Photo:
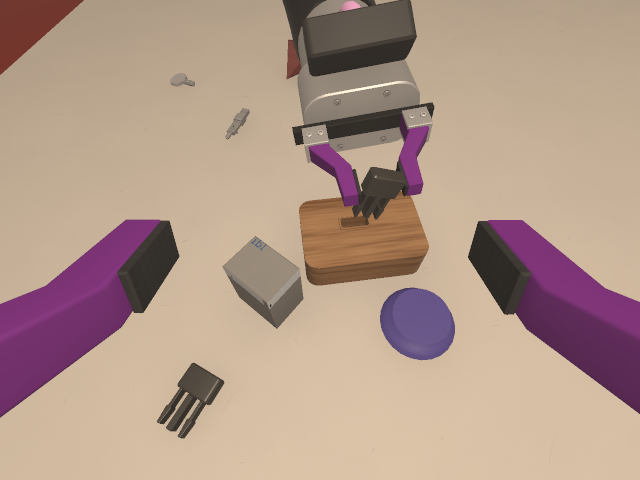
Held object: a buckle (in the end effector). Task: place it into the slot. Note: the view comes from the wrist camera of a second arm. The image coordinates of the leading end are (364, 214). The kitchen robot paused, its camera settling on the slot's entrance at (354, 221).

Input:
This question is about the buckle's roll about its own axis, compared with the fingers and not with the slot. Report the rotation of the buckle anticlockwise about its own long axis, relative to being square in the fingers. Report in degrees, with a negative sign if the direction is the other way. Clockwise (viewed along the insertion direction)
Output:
2
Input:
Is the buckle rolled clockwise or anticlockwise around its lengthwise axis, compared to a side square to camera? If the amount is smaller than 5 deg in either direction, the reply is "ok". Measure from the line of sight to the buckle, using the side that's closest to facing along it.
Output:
Anticlockwise
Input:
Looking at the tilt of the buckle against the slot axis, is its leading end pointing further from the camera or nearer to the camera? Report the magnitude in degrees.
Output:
12 deg nearer
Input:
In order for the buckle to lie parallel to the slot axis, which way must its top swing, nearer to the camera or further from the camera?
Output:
Nearer
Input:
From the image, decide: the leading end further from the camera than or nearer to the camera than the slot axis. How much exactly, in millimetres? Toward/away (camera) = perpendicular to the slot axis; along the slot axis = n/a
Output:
3.3 mm nearer
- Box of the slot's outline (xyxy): [339, 215, 369, 227]
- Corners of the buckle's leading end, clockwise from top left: (351, 208), (374, 211), (377, 219), (354, 216)
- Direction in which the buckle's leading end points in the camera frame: [-0.31, 0.62, 0.72]
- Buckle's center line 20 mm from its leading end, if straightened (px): (367, 195)
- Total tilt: 20 deg
